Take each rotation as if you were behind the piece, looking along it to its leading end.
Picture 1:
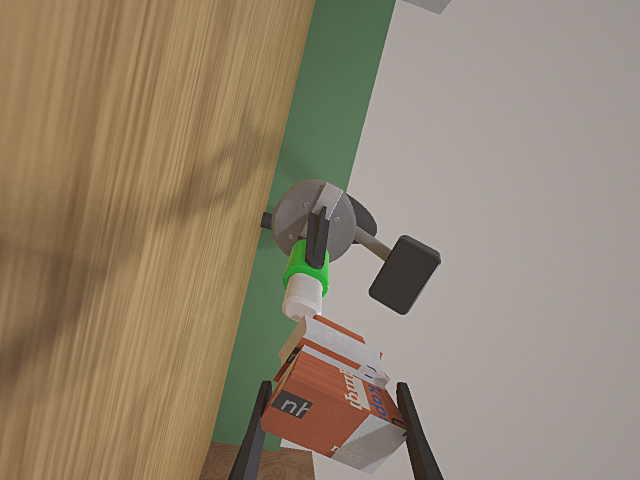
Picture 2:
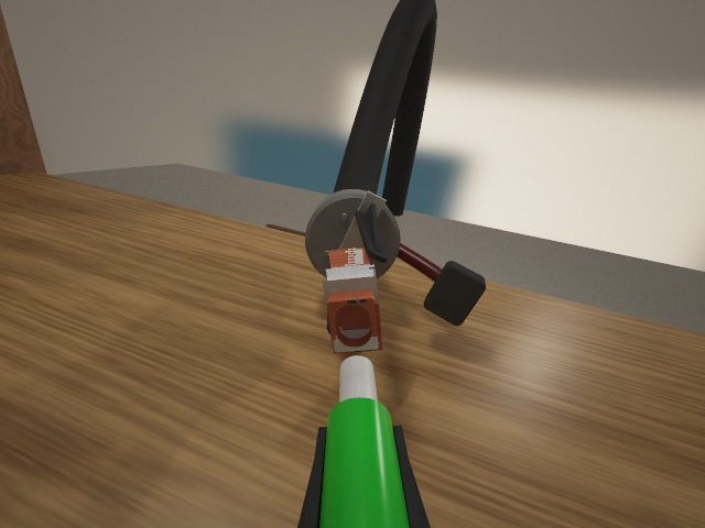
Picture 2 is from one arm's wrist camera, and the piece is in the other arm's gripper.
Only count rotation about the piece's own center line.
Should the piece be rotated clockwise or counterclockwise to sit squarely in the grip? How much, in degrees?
Counterclockwise, 32 degrees
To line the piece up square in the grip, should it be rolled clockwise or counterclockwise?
Counterclockwise
